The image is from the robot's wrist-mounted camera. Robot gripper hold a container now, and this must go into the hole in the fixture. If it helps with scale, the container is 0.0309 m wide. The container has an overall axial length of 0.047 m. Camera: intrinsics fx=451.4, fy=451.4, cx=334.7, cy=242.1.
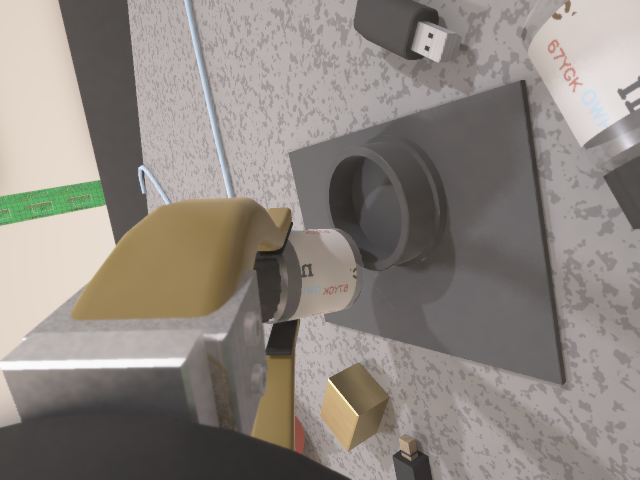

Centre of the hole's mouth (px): (362, 210)
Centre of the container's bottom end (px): (340, 268)
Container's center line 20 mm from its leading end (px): (296, 274)
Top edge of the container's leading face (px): (334, 234)
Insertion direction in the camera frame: [0.79, -0.26, 0.56]
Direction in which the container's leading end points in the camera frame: [0.78, -0.06, 0.62]
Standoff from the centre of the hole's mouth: 5.0 mm
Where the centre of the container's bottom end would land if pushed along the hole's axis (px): (350, 265)
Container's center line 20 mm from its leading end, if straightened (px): (296, 284)
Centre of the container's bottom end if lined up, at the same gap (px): (351, 213)
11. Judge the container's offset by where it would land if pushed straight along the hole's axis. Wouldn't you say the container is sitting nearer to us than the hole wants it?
No
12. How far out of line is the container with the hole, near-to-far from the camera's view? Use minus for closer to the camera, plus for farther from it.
+17.3 mm
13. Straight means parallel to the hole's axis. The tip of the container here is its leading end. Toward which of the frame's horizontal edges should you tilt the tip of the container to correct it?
Toward the top edge
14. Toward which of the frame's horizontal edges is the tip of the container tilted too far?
Toward the bottom edge
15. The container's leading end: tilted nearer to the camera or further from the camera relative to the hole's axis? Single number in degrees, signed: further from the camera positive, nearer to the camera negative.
5
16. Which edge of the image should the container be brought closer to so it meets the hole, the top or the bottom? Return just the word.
top
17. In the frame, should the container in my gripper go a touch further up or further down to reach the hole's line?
up
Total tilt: 12°
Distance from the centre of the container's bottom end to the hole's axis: 24.9 mm
